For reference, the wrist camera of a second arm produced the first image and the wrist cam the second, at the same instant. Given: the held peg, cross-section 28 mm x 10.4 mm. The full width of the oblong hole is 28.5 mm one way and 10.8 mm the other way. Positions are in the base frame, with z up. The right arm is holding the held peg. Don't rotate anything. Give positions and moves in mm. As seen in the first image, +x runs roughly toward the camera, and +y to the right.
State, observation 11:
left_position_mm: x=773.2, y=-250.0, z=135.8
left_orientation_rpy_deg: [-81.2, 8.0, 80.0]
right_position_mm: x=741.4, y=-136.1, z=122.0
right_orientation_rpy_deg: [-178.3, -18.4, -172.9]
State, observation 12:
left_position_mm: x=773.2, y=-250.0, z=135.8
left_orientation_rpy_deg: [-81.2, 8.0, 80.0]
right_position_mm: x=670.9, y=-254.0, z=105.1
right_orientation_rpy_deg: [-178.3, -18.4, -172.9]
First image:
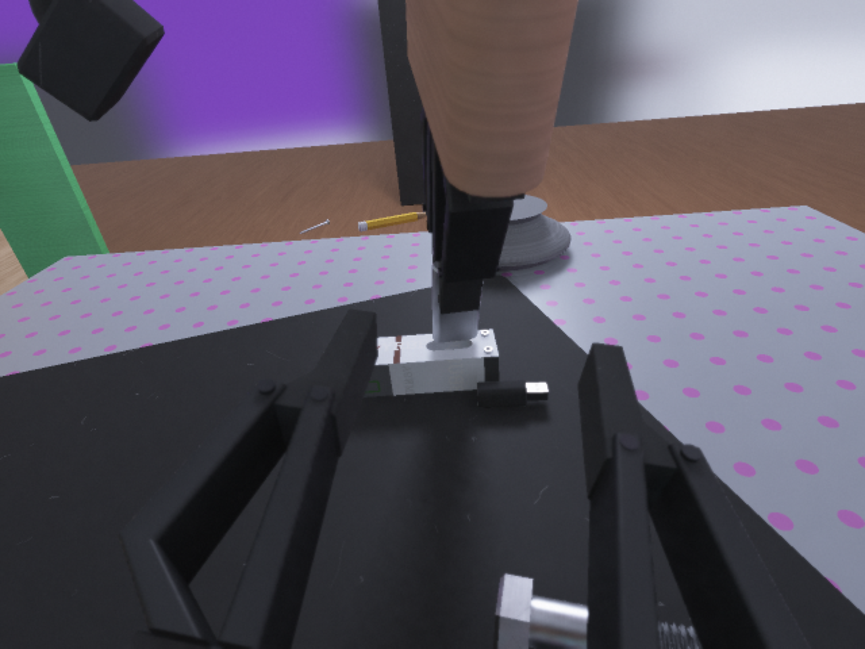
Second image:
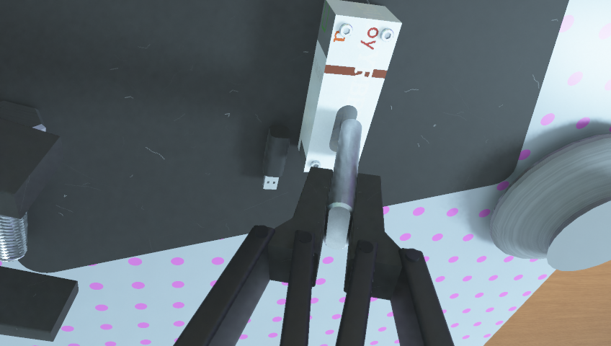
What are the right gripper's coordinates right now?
x=670.9, y=-254.0, z=105.1
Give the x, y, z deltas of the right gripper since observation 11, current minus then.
x=-70.5, y=-117.9, z=-16.9
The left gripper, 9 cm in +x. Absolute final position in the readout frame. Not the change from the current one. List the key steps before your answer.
Now at x=773.2, y=-250.0, z=135.8
Move by x=90.0, y=0.0, z=0.0
x: 773.2 + 90.0 = 863.2
y: -250.0 + 0.0 = -250.0
z: 135.8 + 0.0 = 135.8
=> x=863.2, y=-250.0, z=135.8
